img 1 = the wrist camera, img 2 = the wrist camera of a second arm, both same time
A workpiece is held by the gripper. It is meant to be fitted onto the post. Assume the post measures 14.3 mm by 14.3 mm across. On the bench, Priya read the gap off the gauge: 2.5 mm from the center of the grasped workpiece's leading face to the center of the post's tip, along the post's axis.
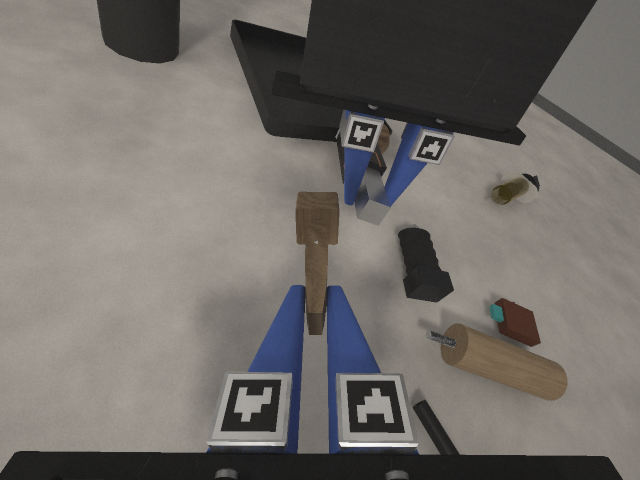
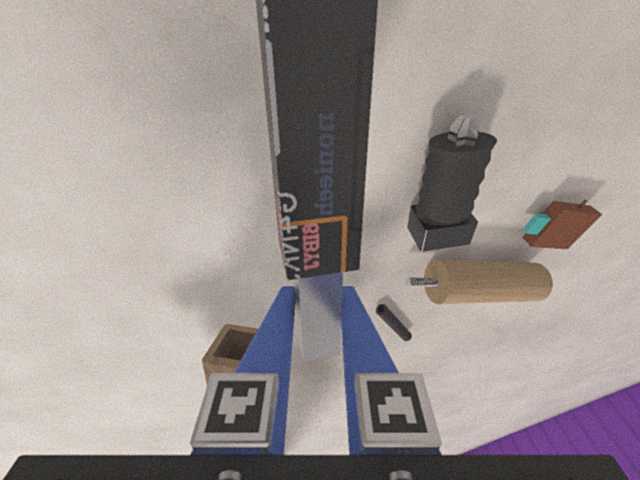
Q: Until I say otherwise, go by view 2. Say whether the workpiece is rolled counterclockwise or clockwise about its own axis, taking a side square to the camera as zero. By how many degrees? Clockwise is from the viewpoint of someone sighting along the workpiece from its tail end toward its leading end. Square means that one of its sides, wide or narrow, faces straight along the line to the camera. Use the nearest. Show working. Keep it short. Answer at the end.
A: Across its leading end, its midline runs from (213, 340) to (263, 349)
Square to the camera, that would run from (210, 350) to (264, 339)
So it's rolled about 29° counterclockwise
Final answer: counterclockwise, 29°
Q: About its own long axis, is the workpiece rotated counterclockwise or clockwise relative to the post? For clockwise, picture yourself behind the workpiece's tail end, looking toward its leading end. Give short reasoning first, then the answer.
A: Across its leading end, its midline runs from (213, 340) to (263, 349)
Matched to the post, that would run from (210, 348) to (265, 341)
So it's rolled about 23° counterclockwise
Final answer: counterclockwise
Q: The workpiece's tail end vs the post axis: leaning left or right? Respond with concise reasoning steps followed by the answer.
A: Leading end at (238, 344)
10 mm back along its center line: (240, 362)
If it were straight, that would be at (241, 360)
The difference has a component of 1.3 px left
At about 2.45 px/mm, that's 1.3 / 2.45 = 0.5 mm
Its tail end leans asin(0.5 / 10) = 3° that way, so its leading end points right
Final answer: left
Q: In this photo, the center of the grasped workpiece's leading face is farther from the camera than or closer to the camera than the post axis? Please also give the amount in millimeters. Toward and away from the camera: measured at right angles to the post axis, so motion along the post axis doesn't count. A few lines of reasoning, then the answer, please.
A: View 2: leading end at (238, 344), post at (318, 343)
View 1: leading end at (317, 209), post at (374, 213)
Let g be the gap along the axis, d the offset away from view 2's camera, and s the offset to the right in view 2
s ≈ -31.6 mm
In view 2 it looks -0.3 mm out along the axis: 0.64 g - 0.76 d - 0.14 s = -0.3
In view 1 it looks -10.0 mm out along the axis: 0.6 g + 0.6 d + 0.53 s = -10.0
Solving: g = 2.7 mm, d = 8.5 mm
Final answer: farther, 8.5 mm
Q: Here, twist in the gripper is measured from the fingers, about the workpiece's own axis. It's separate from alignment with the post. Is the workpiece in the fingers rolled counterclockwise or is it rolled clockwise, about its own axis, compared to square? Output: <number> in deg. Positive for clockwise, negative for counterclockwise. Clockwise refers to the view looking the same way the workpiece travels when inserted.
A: 0
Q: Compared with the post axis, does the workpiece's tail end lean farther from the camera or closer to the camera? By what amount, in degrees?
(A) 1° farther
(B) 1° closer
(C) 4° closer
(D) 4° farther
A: C
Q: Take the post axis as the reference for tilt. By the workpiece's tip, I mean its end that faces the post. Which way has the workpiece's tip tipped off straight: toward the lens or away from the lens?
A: Away from the lens, by 4°.
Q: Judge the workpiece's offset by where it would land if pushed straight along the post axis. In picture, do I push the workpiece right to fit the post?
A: Yes
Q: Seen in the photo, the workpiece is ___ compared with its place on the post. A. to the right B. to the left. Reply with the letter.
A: B
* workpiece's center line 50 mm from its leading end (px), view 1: (316, 267)
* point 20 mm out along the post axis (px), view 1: (379, 235)
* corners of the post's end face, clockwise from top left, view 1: (369, 199), (391, 207), (378, 225), (357, 218)
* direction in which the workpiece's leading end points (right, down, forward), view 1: [0.00, -0.58, 0.82]
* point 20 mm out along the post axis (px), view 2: (318, 374)
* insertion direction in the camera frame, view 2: [-0.01, -0.85, -0.53]
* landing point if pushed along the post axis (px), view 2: (237, 340)
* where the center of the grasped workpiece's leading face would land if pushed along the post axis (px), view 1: (317, 206)
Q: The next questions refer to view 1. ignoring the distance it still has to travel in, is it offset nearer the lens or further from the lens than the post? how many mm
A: nearer the lens, 10.2 mm
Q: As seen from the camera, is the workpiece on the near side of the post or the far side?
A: near
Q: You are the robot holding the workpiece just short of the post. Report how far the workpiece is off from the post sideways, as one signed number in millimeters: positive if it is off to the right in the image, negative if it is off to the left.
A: -31.1 mm
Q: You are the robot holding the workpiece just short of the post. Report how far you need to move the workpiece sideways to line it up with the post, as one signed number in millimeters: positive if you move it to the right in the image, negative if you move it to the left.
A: +31.1 mm
